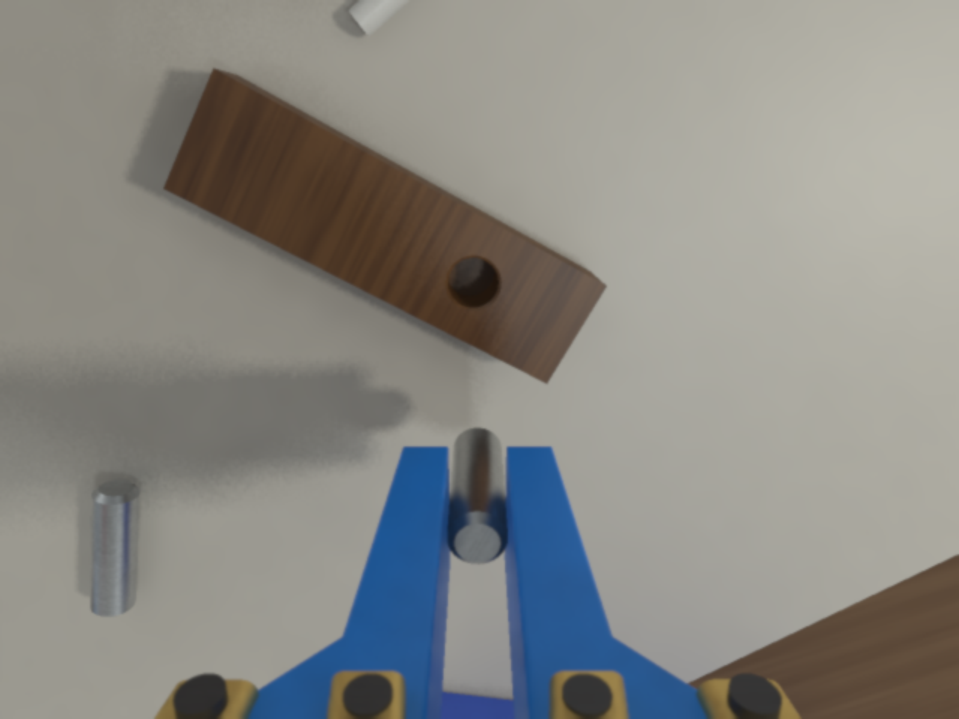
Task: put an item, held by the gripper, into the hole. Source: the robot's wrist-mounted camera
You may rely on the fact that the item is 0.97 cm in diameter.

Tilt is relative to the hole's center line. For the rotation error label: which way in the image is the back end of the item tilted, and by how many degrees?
Left, 4°
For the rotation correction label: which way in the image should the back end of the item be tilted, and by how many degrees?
Right, 4°
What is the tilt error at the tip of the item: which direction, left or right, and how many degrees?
Right, 4°
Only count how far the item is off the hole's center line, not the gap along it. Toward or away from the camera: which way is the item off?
Away from the camera
